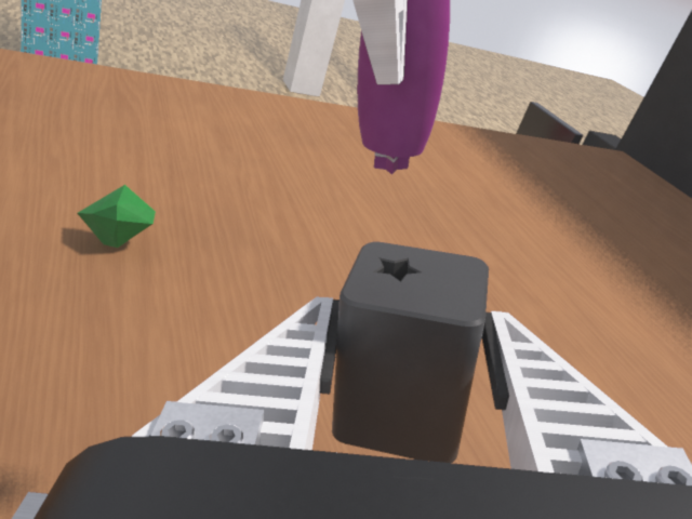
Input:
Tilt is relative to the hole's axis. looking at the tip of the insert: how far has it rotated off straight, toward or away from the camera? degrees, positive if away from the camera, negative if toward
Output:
+10°
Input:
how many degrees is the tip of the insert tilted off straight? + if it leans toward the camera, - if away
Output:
-10°
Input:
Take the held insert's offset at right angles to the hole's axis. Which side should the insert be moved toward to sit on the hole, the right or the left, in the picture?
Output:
right
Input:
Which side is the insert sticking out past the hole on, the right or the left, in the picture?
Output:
left
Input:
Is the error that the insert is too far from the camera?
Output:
Yes
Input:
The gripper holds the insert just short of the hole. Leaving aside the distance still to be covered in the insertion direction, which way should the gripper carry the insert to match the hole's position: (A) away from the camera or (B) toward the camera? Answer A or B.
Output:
B
